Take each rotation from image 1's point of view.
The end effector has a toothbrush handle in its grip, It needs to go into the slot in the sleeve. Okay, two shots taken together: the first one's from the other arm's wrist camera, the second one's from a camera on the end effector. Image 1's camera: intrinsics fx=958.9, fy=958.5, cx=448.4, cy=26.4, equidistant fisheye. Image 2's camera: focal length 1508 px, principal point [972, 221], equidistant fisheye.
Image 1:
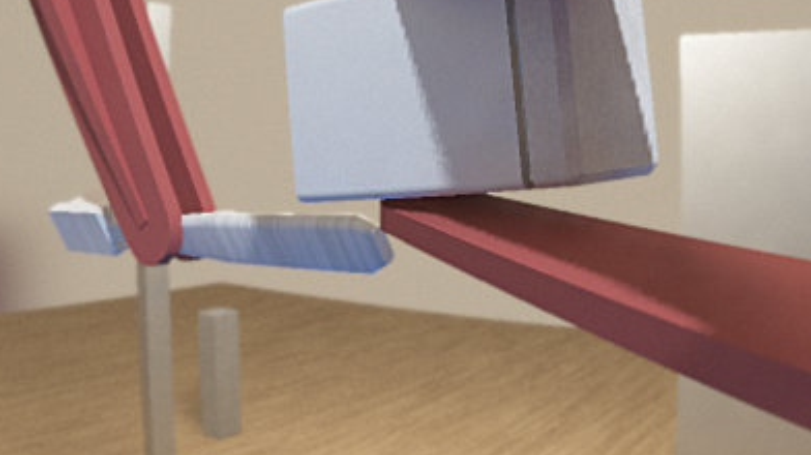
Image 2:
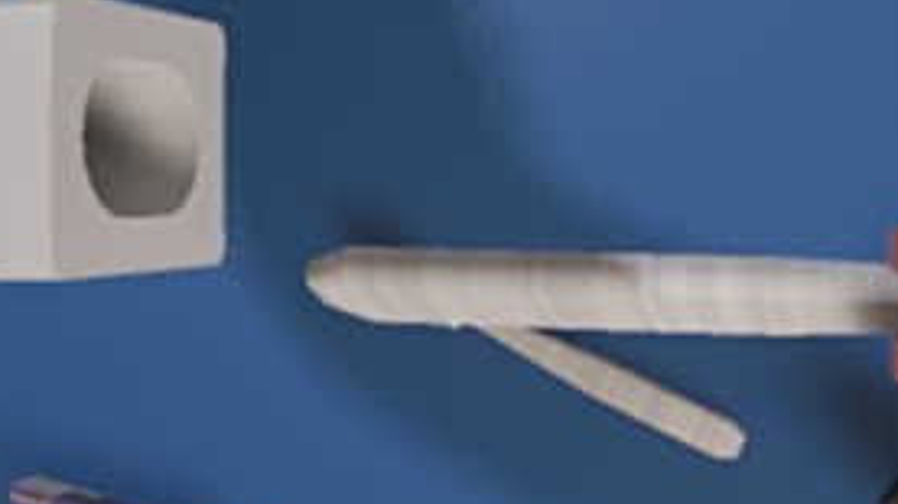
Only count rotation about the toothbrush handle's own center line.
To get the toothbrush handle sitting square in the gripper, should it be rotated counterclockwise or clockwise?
Clockwise
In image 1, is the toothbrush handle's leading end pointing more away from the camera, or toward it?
Toward
